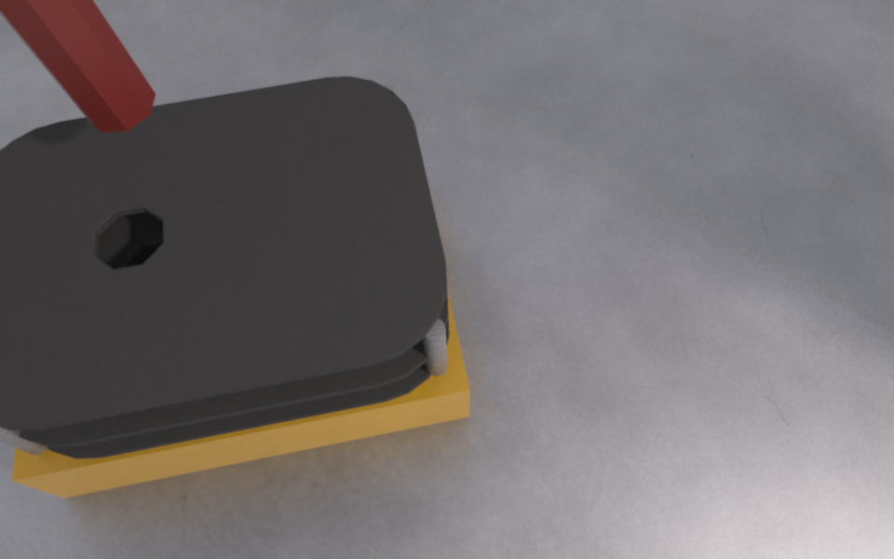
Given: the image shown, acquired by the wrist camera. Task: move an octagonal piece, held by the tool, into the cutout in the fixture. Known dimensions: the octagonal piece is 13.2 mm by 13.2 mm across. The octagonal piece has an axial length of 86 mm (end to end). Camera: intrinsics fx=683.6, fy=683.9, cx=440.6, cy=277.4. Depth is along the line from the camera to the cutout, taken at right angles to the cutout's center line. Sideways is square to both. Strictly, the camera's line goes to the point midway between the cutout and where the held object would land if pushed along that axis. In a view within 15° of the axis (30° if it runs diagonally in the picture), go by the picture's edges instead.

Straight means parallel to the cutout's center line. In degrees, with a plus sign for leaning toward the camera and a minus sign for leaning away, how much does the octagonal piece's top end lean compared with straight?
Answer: -4.1°

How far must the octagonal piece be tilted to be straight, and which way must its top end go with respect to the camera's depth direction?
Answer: 4.1 degrees, top end toward the camera

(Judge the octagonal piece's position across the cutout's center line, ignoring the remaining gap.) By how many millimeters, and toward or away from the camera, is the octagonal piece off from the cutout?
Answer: 8 mm away from the camera.

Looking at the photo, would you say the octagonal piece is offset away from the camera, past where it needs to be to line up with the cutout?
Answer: Yes

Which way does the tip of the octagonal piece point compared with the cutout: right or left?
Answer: Right

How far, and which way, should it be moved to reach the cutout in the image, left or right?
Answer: 15 mm left

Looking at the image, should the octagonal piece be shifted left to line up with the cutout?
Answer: Yes

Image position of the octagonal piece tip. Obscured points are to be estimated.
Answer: (122, 106)

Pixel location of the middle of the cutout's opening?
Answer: (128, 236)

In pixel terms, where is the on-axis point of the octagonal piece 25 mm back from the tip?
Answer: (46, 5)

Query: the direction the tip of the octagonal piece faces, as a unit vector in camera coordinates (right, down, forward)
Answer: [0.11, 0.47, 0.87]

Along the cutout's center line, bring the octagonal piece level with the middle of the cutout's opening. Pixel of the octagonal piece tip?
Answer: (169, 178)
